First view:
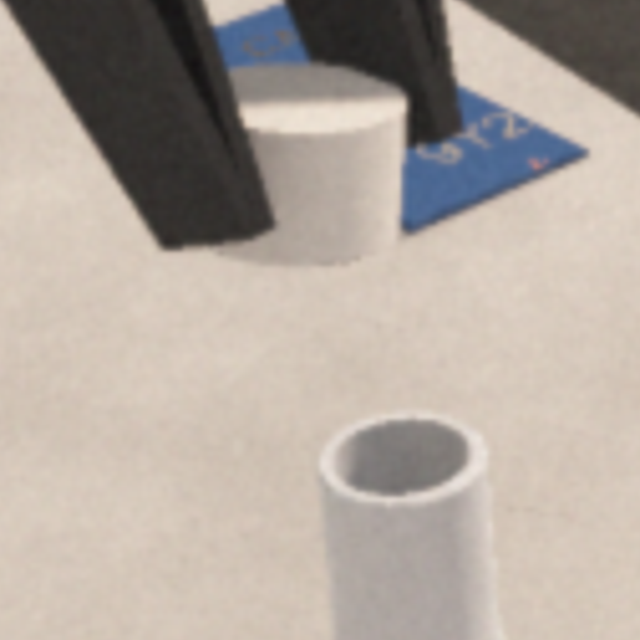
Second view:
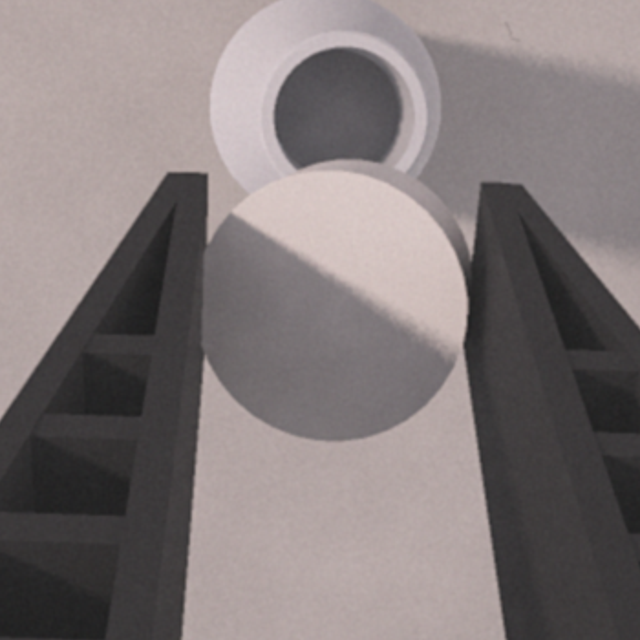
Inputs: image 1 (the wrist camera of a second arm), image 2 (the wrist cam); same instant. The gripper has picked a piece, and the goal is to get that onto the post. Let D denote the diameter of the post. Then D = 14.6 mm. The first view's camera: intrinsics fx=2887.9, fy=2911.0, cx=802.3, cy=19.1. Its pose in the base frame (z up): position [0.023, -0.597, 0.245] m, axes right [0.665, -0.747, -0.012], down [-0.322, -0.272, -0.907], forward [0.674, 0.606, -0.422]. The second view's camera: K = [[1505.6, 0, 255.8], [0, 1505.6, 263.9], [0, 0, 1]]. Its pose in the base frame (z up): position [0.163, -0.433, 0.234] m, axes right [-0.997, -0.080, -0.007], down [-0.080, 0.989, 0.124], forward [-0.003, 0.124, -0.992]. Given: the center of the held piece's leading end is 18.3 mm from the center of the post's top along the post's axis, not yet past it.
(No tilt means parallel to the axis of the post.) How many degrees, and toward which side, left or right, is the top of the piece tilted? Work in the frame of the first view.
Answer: 7 degrees, right
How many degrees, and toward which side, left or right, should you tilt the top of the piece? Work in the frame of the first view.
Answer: 7 degrees, left
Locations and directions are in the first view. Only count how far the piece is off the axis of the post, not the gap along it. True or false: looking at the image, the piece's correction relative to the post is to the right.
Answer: True
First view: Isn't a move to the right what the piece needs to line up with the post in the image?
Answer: Yes
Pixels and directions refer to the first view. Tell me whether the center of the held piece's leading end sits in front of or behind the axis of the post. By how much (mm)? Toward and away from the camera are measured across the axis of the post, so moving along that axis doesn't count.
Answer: 8.8 mm behind
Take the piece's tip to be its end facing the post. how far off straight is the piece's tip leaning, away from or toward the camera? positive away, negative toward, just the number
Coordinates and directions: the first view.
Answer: -7°
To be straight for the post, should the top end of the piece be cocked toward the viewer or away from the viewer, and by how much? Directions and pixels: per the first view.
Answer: Toward the viewer, 7°
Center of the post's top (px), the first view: (401, 456)
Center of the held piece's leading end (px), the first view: (293, 229)
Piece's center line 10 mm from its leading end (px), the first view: (297, 118)
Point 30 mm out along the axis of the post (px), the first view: (375, 145)
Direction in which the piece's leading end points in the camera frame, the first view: [-0.09, 0.95, 0.29]
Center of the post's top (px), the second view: (344, 117)
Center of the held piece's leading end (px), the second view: (350, 282)
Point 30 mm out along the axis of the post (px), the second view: (367, 130)
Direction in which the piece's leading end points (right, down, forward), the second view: [0.18, -0.13, 0.98]
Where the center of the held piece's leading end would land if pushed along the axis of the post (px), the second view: (338, 253)
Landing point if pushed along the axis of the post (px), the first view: (311, 411)
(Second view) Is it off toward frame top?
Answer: No
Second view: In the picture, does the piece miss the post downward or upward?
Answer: It misses downward in the picture.
